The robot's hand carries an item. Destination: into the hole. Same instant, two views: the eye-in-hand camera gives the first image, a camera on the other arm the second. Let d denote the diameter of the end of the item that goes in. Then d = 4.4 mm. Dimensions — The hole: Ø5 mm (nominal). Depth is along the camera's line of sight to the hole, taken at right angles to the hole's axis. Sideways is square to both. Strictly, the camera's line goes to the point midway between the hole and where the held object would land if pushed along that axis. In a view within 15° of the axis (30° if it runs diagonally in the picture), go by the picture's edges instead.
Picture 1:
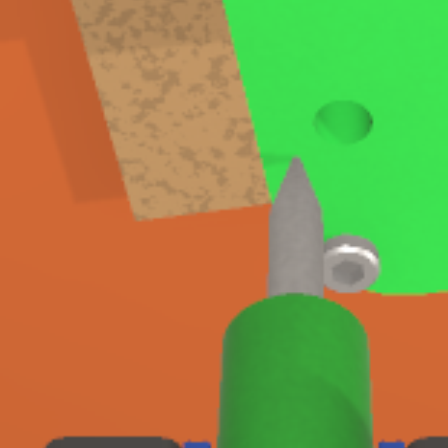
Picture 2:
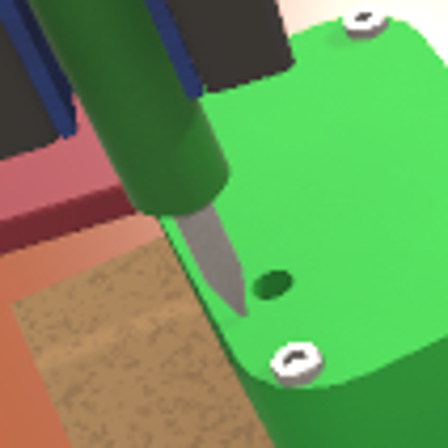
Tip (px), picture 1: [296, 158]
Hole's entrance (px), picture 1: [343, 122]
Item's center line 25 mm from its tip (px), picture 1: [295, 397]
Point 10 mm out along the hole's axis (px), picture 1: [345, 207]
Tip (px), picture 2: [243, 315]
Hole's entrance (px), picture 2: [272, 284]
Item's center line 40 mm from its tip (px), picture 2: [110, 37]
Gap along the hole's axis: 0.2 mm
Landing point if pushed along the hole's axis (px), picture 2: [244, 316]
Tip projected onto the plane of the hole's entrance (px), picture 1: [296, 157]
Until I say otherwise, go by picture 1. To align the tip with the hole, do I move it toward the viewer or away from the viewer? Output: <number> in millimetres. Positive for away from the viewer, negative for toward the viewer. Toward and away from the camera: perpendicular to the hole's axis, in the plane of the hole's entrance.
-3.8
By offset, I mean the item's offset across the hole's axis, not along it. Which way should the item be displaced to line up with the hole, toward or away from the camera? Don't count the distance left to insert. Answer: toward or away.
toward
